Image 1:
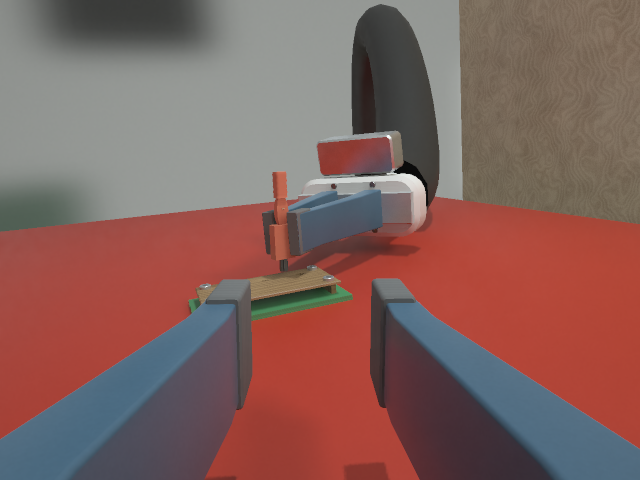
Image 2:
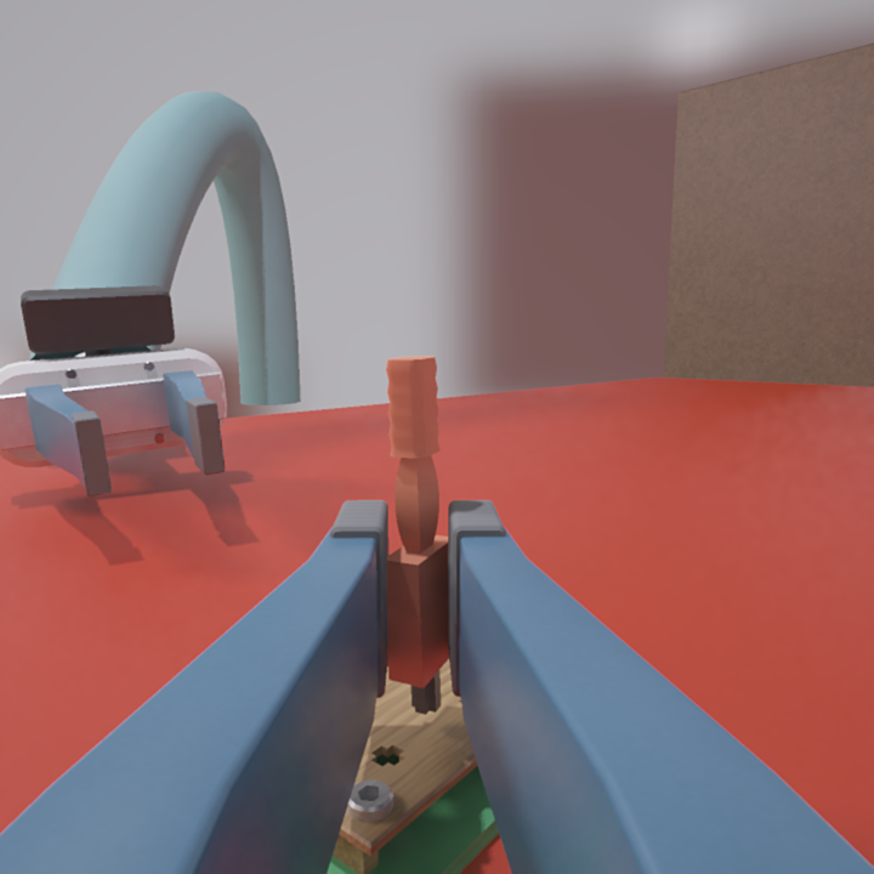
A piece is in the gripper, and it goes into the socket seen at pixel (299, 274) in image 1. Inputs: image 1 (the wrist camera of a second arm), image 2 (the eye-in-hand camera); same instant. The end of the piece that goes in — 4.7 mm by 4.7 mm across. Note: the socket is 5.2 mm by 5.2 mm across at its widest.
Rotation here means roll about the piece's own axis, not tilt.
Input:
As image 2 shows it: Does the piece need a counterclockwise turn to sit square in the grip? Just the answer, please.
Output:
yes
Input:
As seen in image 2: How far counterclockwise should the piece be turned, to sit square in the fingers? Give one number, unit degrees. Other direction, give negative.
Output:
27
